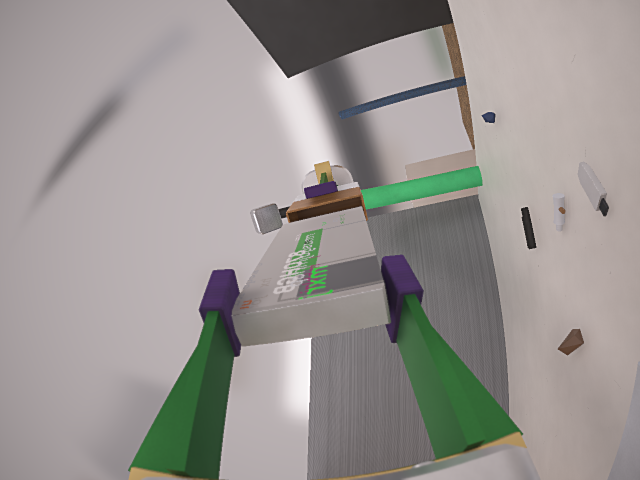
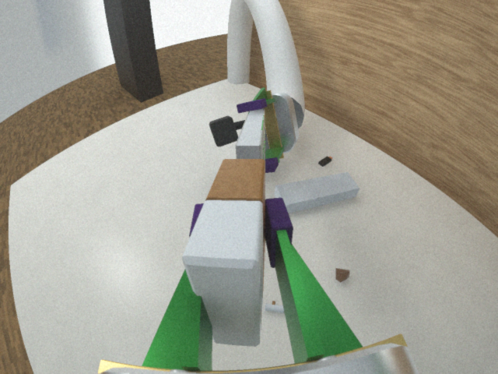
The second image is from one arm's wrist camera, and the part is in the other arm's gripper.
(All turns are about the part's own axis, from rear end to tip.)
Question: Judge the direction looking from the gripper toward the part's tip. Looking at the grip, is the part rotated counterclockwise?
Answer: Yes
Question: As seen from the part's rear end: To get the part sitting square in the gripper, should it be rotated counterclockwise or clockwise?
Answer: Clockwise
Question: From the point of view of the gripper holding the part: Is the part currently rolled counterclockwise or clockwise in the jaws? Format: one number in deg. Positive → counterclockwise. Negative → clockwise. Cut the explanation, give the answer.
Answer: 11
